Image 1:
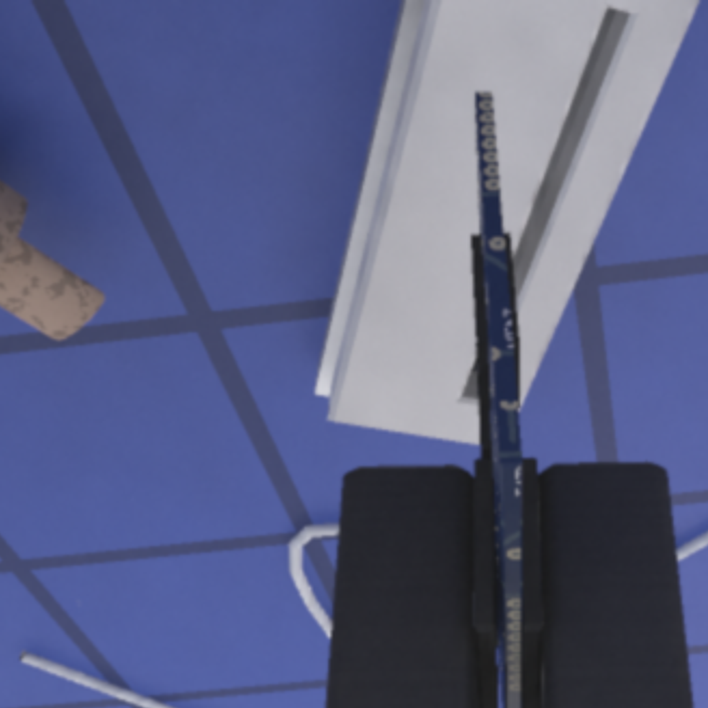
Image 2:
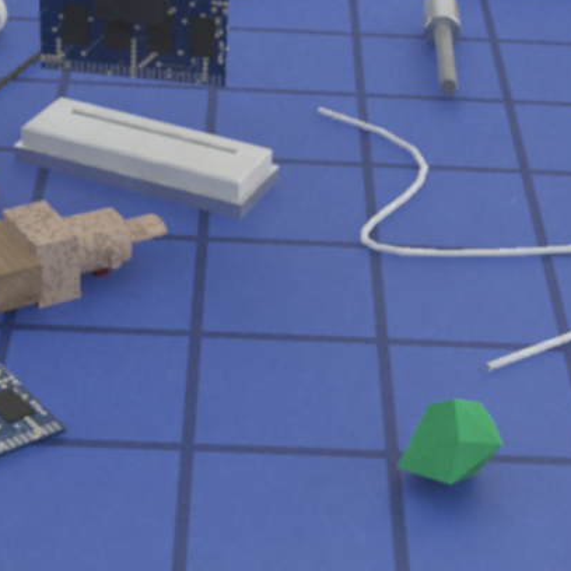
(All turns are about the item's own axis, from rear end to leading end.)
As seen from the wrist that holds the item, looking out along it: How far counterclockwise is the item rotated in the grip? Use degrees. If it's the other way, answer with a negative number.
0.0
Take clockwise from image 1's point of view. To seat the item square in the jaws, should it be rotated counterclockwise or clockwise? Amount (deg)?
0.0 degrees
